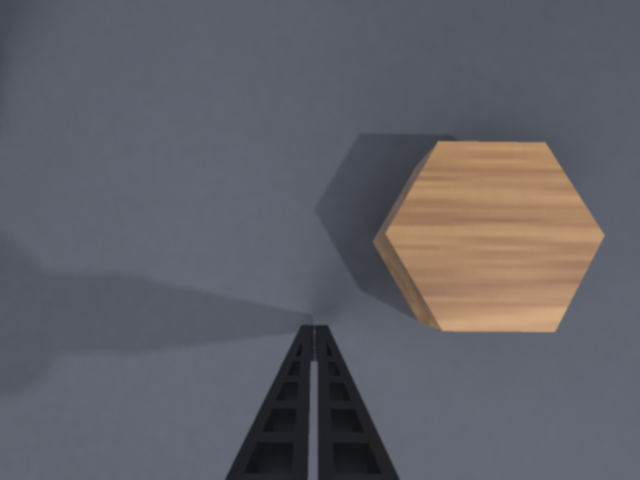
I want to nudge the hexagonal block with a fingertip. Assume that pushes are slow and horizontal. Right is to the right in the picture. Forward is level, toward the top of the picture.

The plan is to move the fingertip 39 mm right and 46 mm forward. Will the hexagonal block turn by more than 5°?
Yes.

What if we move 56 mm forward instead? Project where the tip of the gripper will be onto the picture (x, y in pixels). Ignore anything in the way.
[314, 185]
